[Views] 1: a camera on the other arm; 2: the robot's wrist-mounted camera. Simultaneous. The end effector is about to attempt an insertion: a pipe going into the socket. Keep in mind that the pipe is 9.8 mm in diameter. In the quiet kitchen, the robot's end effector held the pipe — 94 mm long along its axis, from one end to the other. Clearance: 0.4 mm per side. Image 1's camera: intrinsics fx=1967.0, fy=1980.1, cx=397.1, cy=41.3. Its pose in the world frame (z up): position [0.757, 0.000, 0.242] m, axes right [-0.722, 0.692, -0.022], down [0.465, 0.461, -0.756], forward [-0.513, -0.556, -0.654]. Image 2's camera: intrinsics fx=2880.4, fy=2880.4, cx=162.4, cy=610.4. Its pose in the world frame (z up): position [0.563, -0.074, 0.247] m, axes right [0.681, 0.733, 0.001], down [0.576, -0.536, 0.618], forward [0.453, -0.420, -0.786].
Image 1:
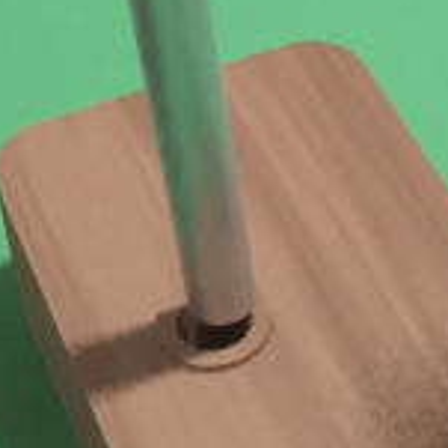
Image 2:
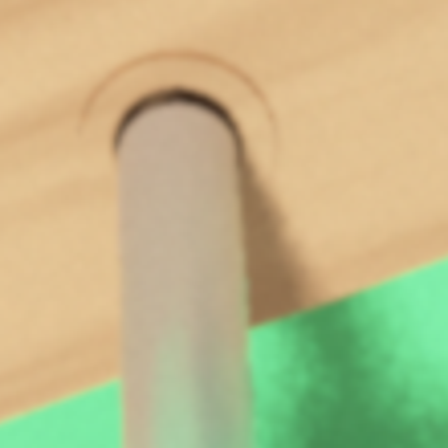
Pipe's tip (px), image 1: (222, 297)
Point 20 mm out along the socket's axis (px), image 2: (178, 270)

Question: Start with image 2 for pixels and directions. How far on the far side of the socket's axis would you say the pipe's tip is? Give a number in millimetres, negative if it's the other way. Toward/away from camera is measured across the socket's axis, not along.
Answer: -1.7

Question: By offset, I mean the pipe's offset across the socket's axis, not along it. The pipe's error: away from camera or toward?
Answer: Toward the camera.
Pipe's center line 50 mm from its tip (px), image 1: (174, 29)
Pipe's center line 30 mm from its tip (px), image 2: (186, 366)
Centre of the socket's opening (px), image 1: (213, 320)

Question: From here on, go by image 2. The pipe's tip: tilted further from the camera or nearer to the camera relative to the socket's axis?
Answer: Nearer

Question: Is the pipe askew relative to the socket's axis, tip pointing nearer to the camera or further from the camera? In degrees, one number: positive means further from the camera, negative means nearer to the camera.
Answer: -2
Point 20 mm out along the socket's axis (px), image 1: (201, 221)
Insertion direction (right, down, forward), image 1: [0.02, 0.76, 0.65]
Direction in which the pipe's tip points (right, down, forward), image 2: [-0.02, -0.65, 0.76]
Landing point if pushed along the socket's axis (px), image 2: (176, 129)
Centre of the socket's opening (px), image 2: (177, 146)
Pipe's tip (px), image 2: (176, 156)
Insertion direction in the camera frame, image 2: [0.00, -0.62, 0.79]
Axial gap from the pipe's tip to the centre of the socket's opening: 4.6 mm

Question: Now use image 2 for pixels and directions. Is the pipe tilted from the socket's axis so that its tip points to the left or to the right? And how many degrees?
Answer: Left, 1°
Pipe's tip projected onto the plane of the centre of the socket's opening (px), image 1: (225, 319)

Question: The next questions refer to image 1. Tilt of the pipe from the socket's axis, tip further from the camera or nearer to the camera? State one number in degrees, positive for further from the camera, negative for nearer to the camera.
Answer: 1
